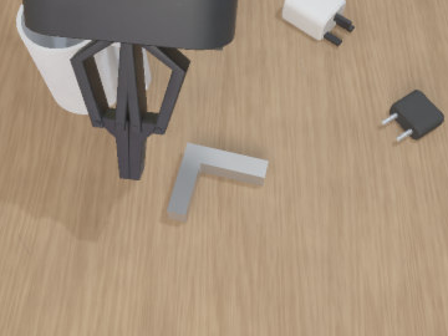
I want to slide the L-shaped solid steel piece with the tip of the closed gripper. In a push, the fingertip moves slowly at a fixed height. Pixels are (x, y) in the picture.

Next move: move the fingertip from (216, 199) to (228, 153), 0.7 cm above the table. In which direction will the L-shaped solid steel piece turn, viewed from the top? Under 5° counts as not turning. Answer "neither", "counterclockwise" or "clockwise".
counterclockwise

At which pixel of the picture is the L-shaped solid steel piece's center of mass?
(209, 174)

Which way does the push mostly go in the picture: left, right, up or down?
up
